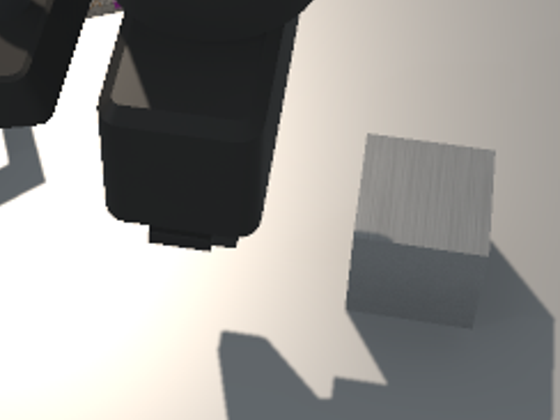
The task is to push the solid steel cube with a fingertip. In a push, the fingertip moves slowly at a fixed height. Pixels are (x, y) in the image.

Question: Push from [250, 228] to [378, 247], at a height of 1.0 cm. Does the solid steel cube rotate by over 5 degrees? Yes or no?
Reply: No
